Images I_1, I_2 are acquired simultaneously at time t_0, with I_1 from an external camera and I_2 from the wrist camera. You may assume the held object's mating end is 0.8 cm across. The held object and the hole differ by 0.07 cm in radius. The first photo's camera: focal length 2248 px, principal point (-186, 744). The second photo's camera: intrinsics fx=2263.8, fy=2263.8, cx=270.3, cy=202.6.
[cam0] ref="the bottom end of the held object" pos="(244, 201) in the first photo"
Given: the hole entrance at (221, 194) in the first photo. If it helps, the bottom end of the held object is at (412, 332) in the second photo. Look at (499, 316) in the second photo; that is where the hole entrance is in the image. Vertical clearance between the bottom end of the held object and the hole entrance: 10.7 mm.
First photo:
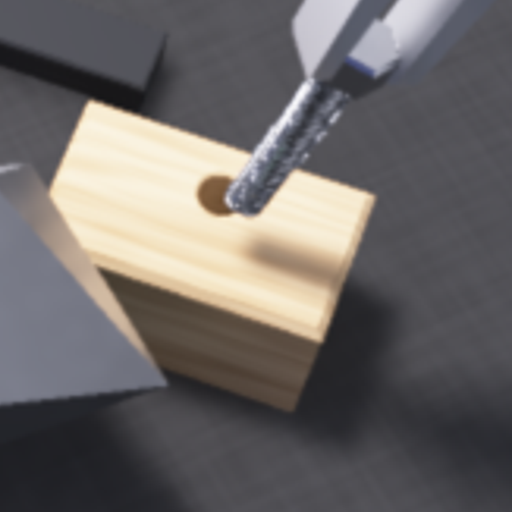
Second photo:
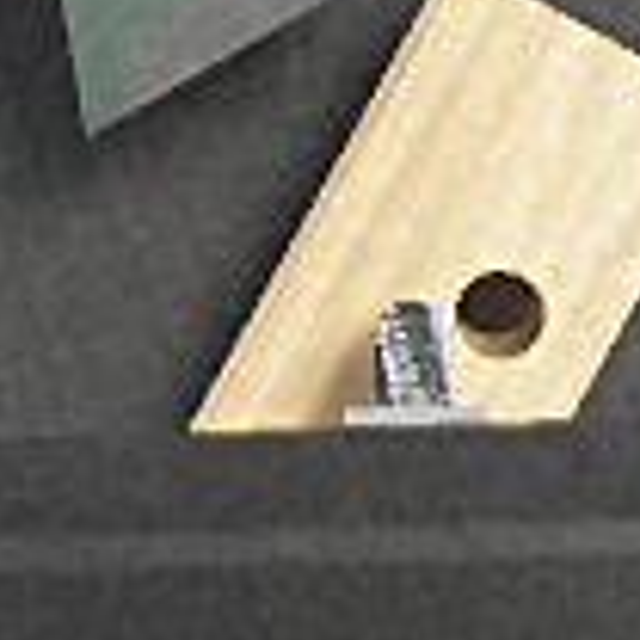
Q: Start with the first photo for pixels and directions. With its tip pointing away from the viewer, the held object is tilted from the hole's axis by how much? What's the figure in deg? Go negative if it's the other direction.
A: -8

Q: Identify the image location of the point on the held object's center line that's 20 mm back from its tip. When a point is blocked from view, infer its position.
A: (295, 133)

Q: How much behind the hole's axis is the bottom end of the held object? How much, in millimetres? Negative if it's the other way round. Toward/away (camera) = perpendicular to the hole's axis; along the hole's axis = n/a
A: -7.9

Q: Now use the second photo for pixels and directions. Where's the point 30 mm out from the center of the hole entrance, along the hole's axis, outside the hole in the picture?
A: (511, 346)

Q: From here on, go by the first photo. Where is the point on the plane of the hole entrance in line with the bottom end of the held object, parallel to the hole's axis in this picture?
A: (234, 234)

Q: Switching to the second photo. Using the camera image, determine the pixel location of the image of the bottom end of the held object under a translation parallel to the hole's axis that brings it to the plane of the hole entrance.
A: (413, 321)

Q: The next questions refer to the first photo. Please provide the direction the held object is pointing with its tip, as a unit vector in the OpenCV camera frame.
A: [-0.28, 0.39, 0.88]

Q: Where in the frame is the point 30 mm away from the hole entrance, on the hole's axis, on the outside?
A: (251, 95)

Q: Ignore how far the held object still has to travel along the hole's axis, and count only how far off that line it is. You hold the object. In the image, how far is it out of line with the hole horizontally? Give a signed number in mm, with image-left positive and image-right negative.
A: -4.4 mm

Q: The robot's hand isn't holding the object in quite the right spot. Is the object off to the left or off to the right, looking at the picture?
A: It's off to the right.

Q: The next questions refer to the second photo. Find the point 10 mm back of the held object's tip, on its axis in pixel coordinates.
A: (414, 371)

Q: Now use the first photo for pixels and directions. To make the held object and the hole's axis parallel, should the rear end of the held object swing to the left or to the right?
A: left

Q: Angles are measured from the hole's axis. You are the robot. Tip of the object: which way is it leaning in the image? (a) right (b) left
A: b
